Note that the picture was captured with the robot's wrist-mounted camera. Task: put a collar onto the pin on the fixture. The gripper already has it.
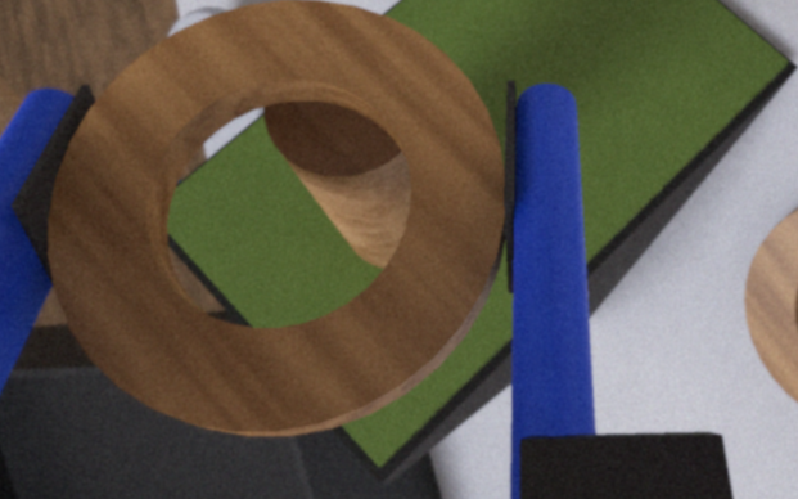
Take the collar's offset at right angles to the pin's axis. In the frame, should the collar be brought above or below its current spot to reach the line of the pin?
Above
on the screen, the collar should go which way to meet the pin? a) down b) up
b
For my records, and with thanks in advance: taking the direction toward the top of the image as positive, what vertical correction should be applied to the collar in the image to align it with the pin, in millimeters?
+19 mm
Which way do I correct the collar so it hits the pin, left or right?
right
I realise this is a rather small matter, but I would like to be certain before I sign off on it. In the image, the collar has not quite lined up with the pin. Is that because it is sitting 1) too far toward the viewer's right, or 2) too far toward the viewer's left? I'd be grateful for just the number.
2
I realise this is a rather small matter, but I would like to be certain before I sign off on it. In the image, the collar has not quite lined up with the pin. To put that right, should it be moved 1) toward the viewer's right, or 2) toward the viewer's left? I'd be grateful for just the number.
1
